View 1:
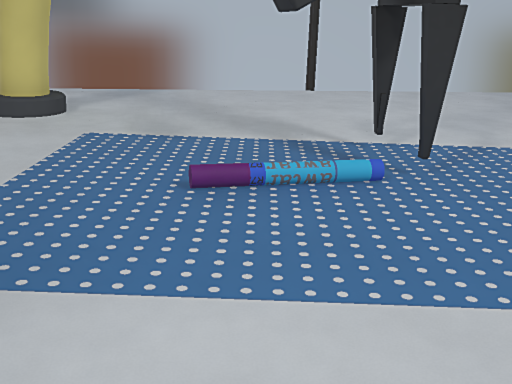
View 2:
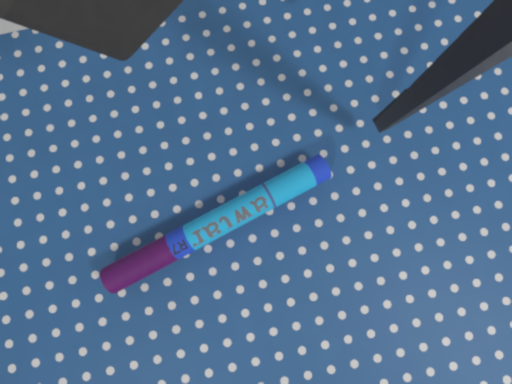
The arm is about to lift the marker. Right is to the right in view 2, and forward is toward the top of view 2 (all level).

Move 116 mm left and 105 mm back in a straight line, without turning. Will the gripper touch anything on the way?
Yes
